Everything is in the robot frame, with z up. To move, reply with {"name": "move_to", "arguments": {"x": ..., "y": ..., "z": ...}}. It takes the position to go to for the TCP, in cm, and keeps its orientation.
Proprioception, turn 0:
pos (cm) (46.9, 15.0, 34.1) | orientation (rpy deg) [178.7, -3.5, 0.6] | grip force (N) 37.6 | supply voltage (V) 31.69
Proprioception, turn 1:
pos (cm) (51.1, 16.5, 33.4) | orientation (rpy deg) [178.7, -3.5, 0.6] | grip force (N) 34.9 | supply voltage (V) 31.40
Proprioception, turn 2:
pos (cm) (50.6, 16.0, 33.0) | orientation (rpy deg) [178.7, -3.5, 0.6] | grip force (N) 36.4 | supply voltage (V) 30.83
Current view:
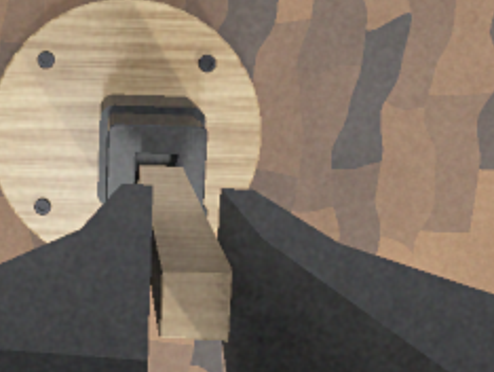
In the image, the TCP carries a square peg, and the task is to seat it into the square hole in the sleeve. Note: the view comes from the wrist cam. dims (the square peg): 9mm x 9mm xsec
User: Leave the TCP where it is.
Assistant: {"name": "move_to", "arguments": {"x": 50.6, "y": 16.0, "z": 33.0}}

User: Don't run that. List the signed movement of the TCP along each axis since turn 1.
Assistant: (-0.5, -0.5, -0.4)
